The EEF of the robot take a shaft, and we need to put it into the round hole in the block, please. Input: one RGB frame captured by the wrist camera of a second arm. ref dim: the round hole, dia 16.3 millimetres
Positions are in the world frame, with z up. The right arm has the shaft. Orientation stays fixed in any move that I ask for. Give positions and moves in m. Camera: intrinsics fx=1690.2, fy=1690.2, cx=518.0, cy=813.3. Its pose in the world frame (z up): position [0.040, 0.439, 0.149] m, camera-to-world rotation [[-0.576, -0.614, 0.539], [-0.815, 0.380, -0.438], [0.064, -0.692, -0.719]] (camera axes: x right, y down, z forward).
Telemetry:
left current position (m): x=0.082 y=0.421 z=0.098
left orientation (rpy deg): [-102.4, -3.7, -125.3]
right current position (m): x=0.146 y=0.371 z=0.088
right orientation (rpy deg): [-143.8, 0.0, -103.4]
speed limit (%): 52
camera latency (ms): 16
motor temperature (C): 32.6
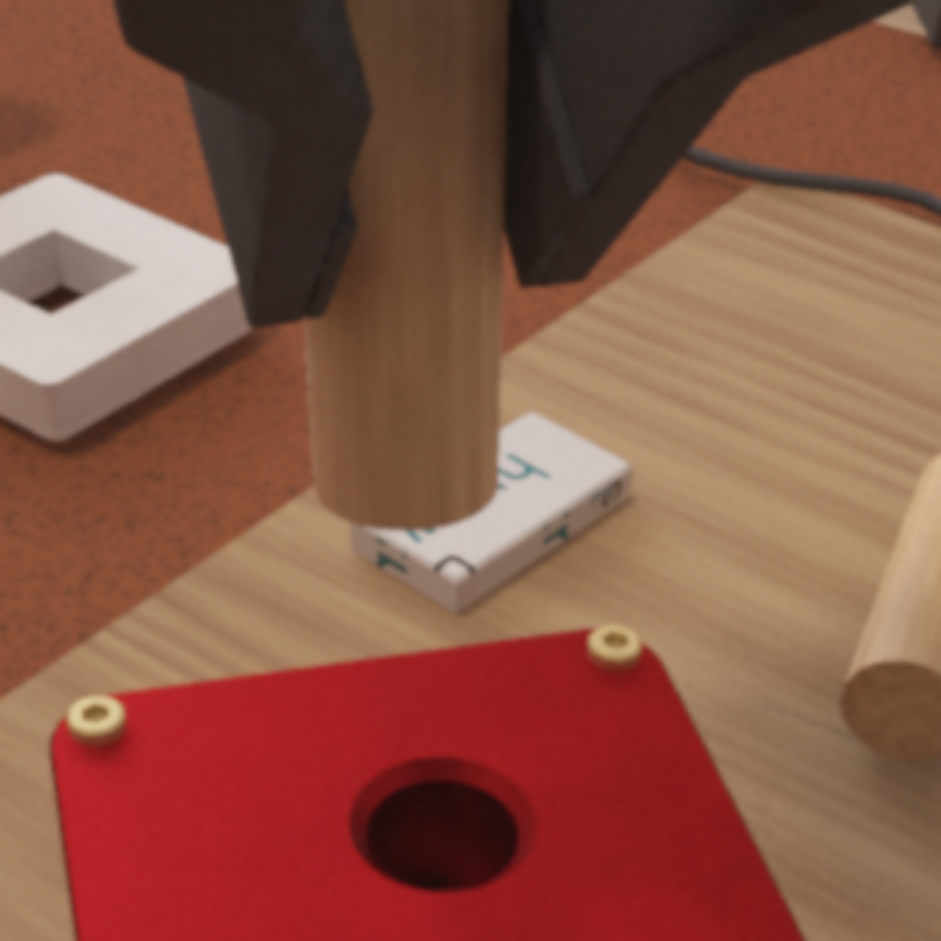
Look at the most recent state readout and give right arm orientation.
[-143.8, 0.0, -103.4]
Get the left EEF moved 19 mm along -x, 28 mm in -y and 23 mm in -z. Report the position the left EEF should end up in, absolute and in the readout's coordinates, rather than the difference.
x=0.063 y=0.393 z=0.075
